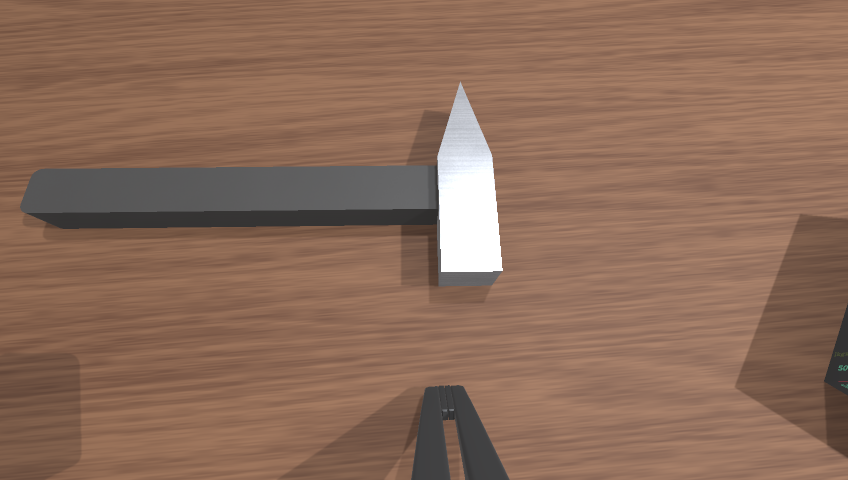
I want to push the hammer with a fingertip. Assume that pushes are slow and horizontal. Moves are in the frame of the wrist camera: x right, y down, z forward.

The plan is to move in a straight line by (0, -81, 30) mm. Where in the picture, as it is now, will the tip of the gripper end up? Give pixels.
(440, 197)

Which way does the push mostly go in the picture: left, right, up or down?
up

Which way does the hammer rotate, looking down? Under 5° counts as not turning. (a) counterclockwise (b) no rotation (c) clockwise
b
